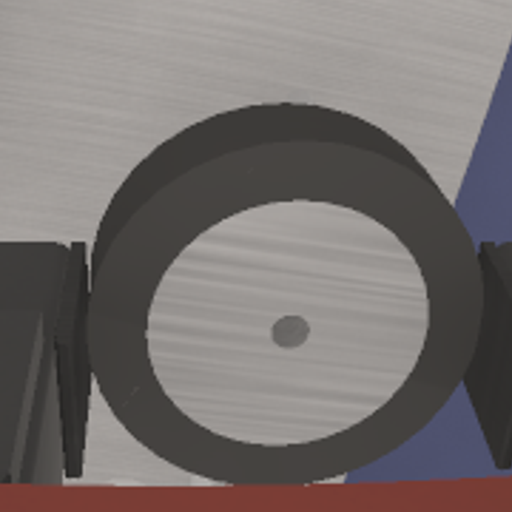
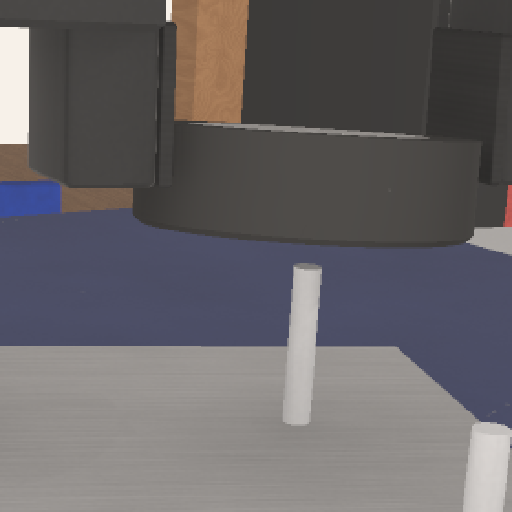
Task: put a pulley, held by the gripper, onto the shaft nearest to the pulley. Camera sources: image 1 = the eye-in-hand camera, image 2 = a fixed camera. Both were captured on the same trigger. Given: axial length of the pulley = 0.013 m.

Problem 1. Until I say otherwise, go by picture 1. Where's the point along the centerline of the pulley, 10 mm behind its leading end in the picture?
[286, 316]
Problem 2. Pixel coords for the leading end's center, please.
[274, 276]
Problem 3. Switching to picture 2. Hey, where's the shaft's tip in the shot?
[307, 266]
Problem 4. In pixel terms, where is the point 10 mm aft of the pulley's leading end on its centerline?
[307, 155]
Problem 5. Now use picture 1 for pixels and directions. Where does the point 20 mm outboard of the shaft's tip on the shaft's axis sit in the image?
[346, 260]
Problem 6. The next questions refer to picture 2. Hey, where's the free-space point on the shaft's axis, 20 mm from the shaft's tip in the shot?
[318, 129]
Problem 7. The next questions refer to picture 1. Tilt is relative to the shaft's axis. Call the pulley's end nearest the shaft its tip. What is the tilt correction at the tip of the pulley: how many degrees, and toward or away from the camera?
5° toward the camera
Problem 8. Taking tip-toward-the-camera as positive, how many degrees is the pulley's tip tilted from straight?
-5 degrees
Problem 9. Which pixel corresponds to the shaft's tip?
[321, 176]
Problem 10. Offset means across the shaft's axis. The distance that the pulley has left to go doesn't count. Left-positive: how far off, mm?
8.7 mm
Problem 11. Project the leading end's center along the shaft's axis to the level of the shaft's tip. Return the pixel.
[269, 244]
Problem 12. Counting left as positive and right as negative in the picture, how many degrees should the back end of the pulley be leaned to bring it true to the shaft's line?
4°
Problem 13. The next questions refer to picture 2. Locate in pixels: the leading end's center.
[302, 229]
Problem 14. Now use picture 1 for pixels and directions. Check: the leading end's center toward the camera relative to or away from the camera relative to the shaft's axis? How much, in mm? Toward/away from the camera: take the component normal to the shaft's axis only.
away, 8.3 mm
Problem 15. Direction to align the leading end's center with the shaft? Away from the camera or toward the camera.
toward
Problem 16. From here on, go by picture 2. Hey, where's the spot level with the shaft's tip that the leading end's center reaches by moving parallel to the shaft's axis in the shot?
[298, 284]
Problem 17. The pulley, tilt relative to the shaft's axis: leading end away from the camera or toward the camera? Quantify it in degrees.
toward, 6°
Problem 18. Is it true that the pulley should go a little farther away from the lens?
Yes
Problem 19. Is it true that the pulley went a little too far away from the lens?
No
